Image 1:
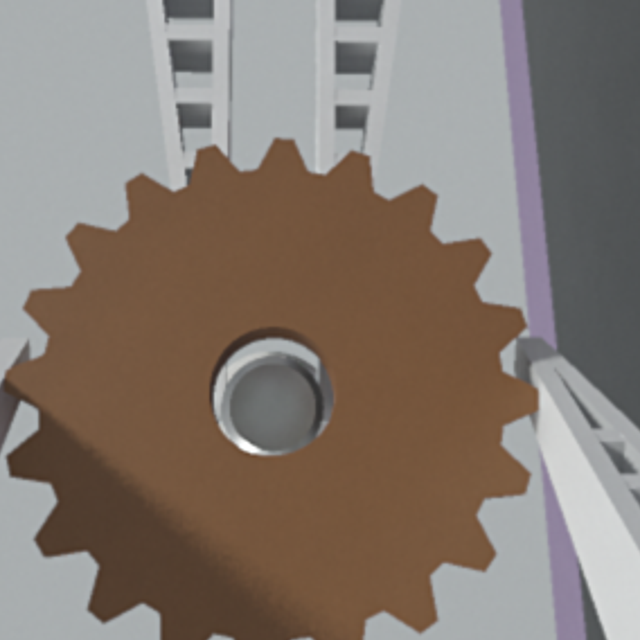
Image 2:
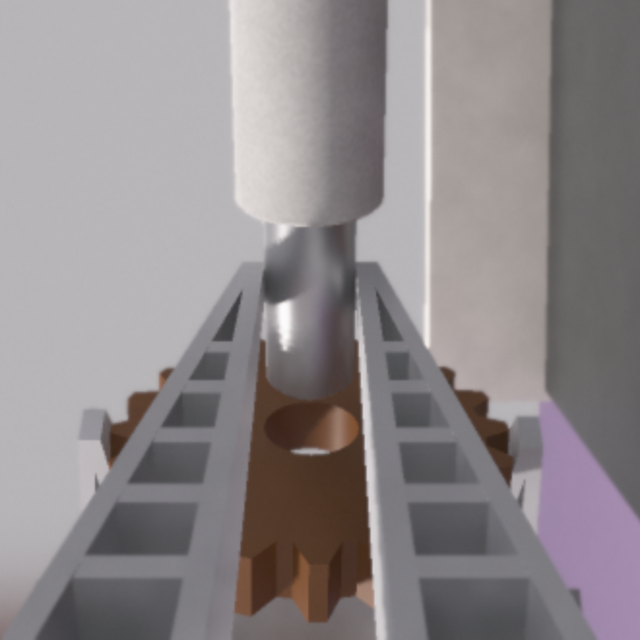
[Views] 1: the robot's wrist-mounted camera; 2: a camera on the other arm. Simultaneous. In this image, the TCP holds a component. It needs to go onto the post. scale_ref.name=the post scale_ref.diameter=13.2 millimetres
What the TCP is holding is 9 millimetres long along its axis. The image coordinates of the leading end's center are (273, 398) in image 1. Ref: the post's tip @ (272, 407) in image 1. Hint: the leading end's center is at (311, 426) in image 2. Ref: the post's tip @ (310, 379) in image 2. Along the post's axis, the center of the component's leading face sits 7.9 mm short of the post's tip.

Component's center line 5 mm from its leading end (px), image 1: (273, 393)
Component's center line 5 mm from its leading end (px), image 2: (310, 455)
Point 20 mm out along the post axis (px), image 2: (310, 490)
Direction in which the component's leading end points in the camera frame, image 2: [0.02, -0.96, -0.27]
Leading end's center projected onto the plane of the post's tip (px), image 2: (311, 381)
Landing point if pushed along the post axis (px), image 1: (273, 402)
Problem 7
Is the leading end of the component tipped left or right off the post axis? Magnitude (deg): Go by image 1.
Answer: Right, 1°
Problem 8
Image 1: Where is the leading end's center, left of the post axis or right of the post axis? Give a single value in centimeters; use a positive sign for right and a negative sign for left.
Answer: 0.01
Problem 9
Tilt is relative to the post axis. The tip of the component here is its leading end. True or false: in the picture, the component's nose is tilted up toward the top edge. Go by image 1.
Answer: False
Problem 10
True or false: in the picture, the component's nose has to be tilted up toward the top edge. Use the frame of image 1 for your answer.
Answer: True
